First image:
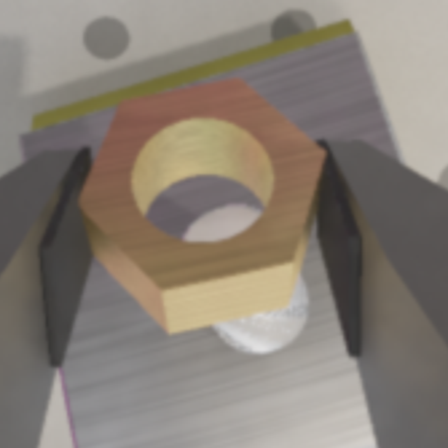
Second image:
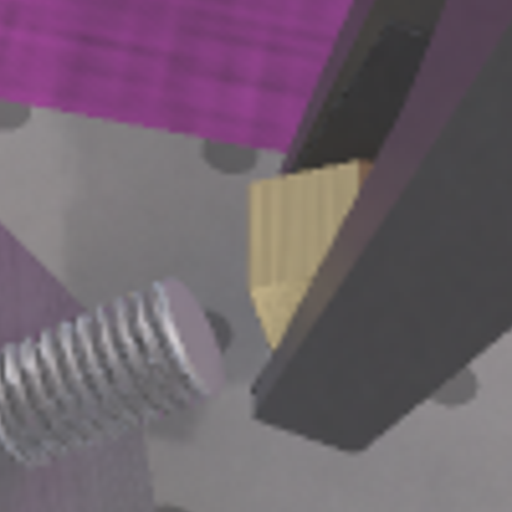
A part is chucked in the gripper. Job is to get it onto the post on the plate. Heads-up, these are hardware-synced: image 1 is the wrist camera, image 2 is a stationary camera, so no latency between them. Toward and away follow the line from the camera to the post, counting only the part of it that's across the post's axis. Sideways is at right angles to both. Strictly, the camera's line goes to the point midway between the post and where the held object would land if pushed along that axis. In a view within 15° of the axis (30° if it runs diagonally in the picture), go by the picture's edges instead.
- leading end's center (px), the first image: (206, 230)
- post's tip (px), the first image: (230, 256)
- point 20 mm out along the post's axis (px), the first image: (200, 205)
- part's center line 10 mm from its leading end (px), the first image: (203, 193)
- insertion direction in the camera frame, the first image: [0.18, 0.51, 0.84]
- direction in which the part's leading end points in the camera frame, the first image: [0.01, 0.61, 0.79]
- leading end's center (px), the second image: (288, 290)
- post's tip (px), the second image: (196, 335)
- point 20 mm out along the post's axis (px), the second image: (347, 275)
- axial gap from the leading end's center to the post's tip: 12.6 mm
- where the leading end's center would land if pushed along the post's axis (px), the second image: (194, 328)
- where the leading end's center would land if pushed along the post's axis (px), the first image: (224, 260)

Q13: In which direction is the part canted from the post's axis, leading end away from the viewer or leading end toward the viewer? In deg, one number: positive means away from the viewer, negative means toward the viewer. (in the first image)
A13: -0.8

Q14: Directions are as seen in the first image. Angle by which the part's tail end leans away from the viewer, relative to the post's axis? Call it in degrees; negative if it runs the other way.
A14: +0.8

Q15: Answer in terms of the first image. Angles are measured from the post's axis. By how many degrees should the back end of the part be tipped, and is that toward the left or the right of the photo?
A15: 11.6°, toward the left.

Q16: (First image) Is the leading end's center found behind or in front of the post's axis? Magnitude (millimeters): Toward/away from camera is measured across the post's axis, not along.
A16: 0.0 mm
